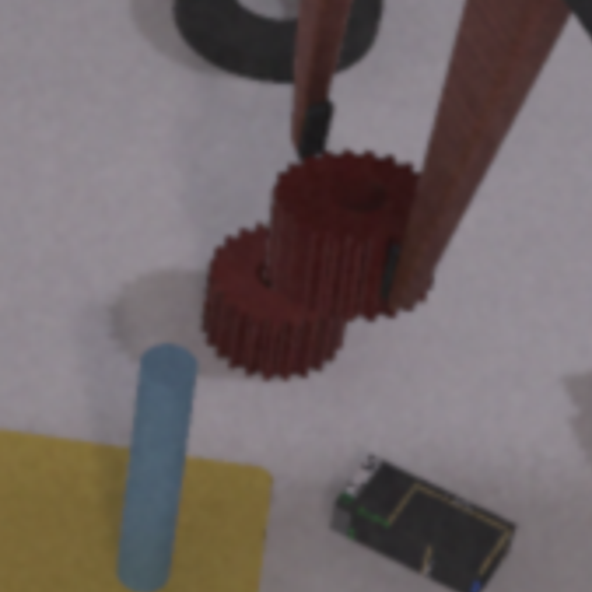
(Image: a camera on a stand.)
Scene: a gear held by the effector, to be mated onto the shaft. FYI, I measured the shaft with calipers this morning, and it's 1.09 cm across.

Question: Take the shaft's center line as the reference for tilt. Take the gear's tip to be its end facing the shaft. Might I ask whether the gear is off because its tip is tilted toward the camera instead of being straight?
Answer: Yes
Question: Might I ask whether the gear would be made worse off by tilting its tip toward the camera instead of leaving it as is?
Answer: Yes
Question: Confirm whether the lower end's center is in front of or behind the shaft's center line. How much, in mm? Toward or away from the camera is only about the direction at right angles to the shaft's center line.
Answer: behind, 22 mm
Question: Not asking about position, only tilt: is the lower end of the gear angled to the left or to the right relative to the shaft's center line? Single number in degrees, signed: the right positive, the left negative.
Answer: 2.1
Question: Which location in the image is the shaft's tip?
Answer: x=168, y=364
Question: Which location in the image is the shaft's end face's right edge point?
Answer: x=197, y=369
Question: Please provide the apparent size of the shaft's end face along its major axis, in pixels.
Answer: 58 px
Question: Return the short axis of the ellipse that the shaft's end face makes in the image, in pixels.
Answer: 42 px
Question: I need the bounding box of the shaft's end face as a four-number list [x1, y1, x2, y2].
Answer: [140, 343, 197, 386]
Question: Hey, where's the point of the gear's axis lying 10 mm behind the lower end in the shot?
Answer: x=354, y=229
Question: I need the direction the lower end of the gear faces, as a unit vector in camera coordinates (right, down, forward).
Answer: [-0.02, 0.77, 0.64]
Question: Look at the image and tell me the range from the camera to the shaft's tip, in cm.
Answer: 53.2 cm
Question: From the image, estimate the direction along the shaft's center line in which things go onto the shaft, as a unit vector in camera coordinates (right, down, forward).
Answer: [-0.02, 0.63, 0.78]
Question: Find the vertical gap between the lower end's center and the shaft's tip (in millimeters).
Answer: 9 mm
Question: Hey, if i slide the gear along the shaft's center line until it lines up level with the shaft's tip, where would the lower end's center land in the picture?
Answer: x=342, y=306
